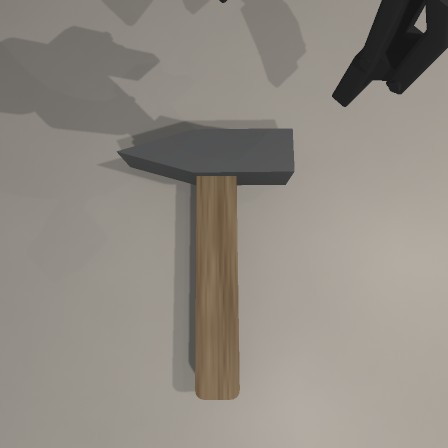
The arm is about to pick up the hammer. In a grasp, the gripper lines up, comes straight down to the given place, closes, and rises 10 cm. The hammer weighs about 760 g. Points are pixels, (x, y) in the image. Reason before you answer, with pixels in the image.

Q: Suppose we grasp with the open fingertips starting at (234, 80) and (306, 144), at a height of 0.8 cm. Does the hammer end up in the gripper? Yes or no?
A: Way in: clear.
The fingers overlap it by 2.2 cm from their tips.
They only catch its edge, so the first finger pushes it aside.
Answer: No
